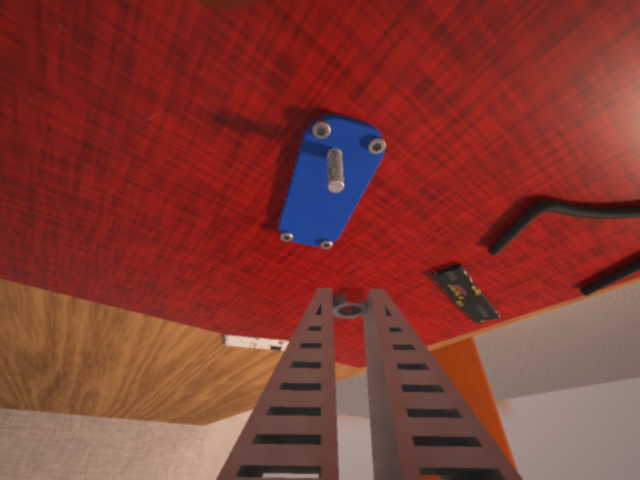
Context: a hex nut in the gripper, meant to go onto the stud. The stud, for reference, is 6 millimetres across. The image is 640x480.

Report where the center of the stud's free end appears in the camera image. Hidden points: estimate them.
[335, 186]

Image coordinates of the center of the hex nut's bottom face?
[348, 294]

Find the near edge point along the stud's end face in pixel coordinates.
[335, 180]

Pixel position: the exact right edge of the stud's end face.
[343, 186]

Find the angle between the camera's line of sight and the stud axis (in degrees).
40°

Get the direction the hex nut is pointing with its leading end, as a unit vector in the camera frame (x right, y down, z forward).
[-0.02, -0.77, 0.63]

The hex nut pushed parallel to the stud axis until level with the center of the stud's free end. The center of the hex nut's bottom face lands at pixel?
[342, 201]

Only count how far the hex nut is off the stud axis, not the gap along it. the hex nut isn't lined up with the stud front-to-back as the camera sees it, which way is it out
back, away from the camera

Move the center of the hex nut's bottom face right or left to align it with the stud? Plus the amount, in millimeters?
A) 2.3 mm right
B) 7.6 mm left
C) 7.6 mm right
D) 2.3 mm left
D

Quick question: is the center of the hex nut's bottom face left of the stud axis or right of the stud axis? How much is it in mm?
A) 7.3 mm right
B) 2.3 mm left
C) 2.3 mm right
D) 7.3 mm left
C
